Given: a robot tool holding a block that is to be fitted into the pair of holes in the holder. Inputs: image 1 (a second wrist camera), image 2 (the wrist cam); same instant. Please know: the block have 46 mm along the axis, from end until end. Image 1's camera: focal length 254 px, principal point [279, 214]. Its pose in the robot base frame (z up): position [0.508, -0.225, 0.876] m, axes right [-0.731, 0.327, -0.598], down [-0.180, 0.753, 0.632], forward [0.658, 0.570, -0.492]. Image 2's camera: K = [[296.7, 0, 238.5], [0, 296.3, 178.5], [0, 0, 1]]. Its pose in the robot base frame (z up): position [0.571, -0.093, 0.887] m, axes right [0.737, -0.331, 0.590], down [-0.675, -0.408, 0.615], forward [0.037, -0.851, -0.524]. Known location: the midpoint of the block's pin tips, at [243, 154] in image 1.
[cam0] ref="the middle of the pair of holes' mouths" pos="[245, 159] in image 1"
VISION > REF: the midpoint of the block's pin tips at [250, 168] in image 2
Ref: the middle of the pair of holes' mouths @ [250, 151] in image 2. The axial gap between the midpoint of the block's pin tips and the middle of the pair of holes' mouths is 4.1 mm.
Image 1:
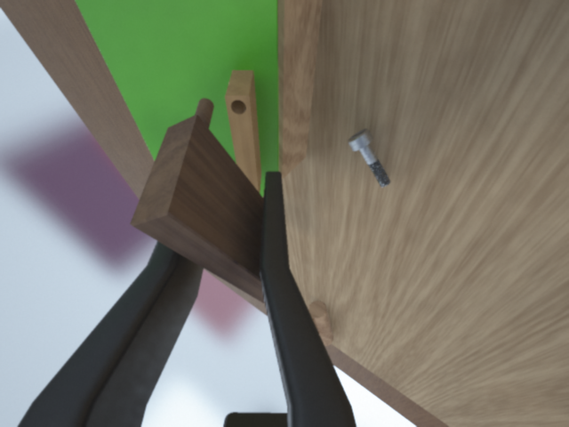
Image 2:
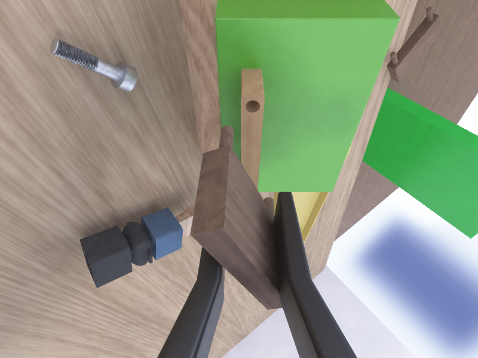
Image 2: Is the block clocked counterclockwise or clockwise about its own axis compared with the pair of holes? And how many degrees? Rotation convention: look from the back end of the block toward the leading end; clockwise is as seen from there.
Counterclockwise, 24°
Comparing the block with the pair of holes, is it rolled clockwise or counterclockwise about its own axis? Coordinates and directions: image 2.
Counterclockwise
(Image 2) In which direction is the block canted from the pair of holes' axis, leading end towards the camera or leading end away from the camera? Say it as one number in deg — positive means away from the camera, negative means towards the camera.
2
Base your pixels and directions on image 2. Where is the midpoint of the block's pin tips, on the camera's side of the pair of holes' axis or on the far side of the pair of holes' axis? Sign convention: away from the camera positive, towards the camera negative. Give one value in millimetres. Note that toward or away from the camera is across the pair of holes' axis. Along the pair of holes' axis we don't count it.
6
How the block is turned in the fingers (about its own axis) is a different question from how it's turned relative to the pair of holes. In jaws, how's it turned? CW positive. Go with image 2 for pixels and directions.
-24°
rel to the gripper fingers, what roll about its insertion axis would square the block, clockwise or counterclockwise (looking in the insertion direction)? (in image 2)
clockwise
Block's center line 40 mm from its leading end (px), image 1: [232, 254]
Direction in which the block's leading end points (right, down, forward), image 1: [-0.02, -0.81, 0.58]
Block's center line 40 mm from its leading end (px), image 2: [250, 261]
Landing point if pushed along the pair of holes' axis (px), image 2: [250, 161]
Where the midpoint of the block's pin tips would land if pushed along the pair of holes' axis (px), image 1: [244, 147]
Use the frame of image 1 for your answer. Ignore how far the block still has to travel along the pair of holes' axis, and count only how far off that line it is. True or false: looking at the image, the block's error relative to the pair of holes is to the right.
False
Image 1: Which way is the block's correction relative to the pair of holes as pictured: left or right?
Right
